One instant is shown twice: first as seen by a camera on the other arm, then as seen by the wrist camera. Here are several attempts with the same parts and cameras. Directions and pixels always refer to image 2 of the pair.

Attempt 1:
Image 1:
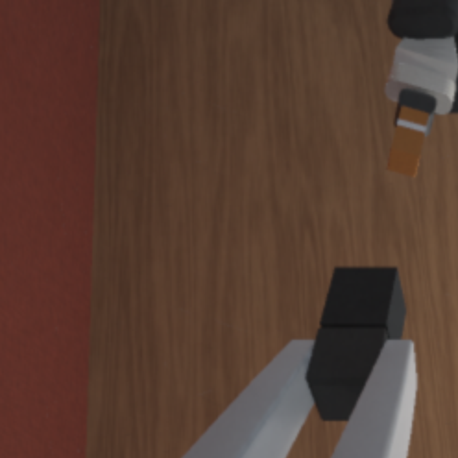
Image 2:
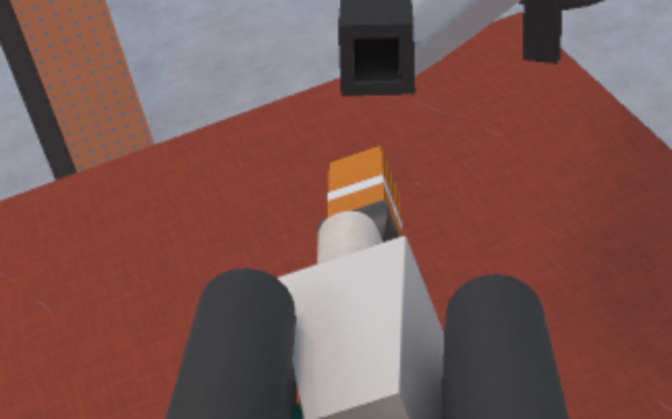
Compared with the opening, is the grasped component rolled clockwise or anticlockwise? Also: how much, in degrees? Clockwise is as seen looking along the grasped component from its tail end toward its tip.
anticlockwise, 18°

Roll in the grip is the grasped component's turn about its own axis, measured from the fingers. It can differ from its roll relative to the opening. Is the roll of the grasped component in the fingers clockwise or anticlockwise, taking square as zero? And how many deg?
anticlockwise, 21°

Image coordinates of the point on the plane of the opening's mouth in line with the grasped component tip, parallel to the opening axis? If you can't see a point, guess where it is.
x=368, y=57

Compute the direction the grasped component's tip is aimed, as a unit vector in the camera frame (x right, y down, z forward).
[-0.01, -0.32, 0.95]

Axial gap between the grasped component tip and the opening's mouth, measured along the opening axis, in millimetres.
47.3 mm

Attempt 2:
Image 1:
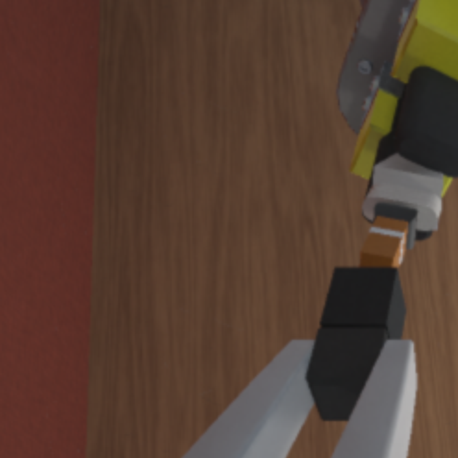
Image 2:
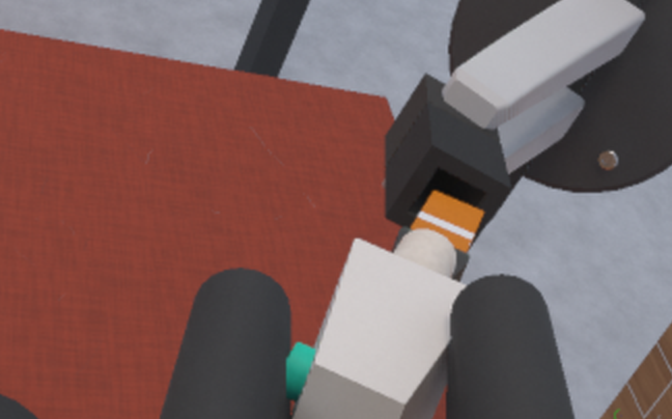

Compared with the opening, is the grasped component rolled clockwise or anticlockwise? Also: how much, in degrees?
anticlockwise, 11°

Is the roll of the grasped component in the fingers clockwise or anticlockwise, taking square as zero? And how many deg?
clockwise, 19°

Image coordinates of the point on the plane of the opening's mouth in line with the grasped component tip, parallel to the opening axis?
x=447, y=203

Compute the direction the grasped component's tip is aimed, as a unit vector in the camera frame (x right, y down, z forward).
[0.24, -0.18, 0.96]

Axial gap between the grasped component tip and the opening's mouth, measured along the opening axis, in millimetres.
6.4 mm

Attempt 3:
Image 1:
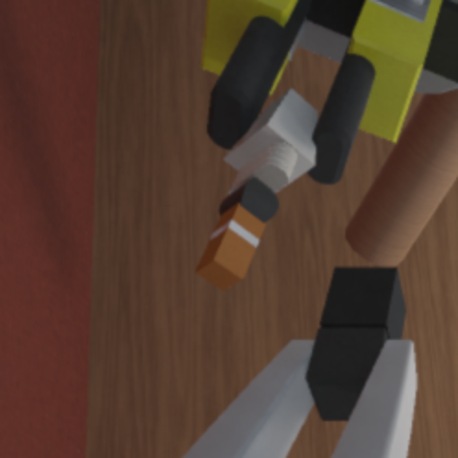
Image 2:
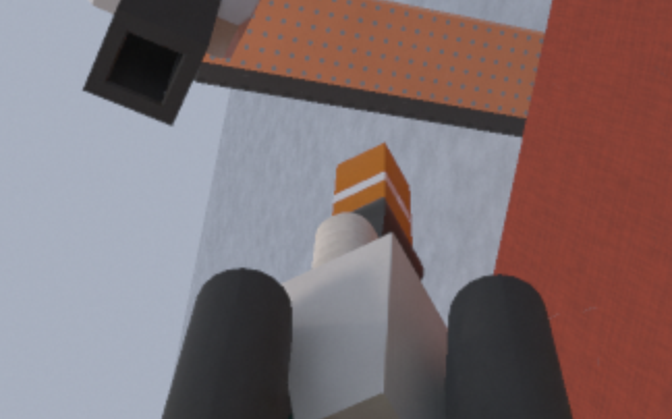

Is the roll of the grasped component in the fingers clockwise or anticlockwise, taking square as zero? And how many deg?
anticlockwise, 29°

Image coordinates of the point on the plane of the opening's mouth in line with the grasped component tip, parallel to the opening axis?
x=372, y=160

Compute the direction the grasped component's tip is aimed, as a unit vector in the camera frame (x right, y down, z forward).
[0.02, -0.32, 0.95]

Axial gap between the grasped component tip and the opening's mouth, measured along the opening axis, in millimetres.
3.9 mm

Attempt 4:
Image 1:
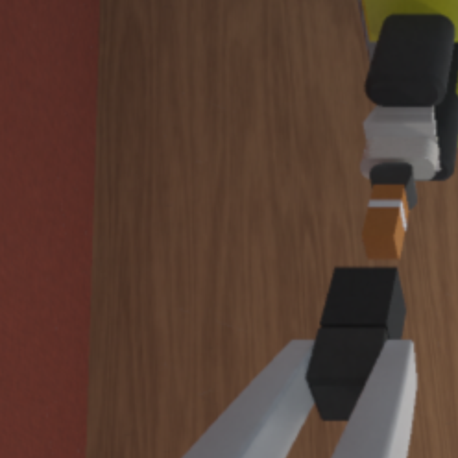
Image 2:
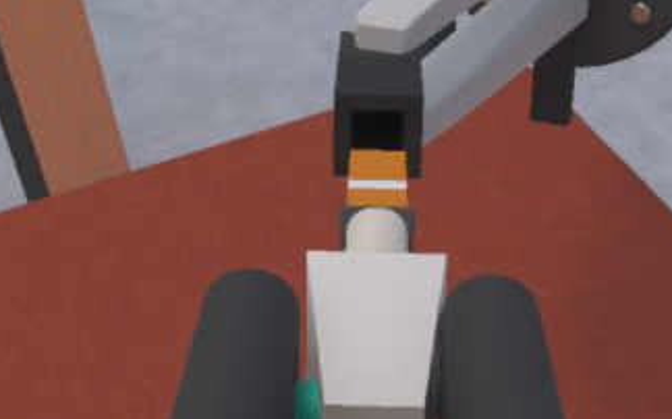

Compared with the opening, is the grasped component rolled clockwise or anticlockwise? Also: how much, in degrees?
0°

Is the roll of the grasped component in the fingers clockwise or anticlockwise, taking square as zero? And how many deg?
0°

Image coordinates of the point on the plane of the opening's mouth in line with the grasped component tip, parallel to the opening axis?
x=377, y=136

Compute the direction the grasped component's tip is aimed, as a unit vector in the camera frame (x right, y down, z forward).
[0.02, -0.32, 0.95]

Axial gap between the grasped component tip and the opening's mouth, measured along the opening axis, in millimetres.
13.3 mm

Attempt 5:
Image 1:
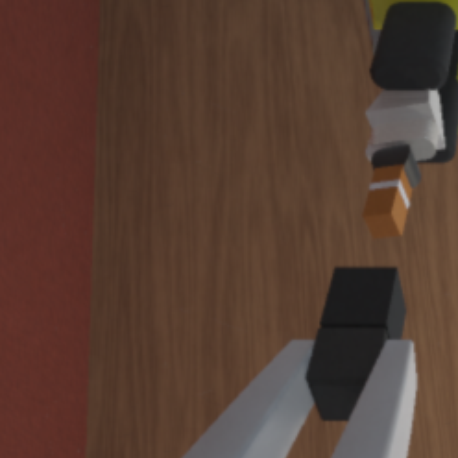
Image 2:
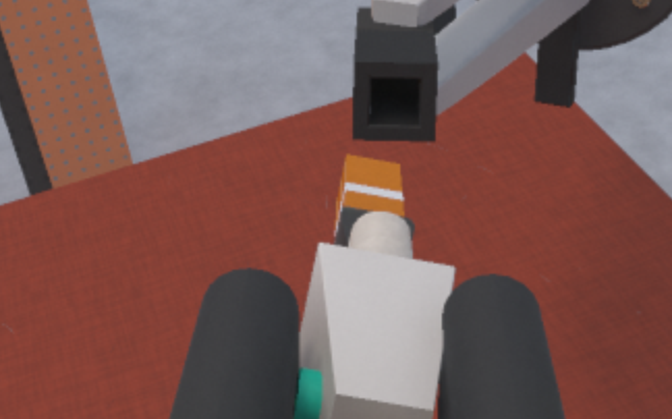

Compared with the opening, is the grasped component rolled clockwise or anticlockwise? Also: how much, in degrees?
clockwise, 10°

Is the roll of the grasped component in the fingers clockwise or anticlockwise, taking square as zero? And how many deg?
clockwise, 10°

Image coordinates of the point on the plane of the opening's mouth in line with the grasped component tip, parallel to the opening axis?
x=370, y=114

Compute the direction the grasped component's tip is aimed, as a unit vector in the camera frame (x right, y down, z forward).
[0.00, -0.30, 0.95]

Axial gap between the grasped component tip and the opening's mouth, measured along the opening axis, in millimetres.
25.4 mm
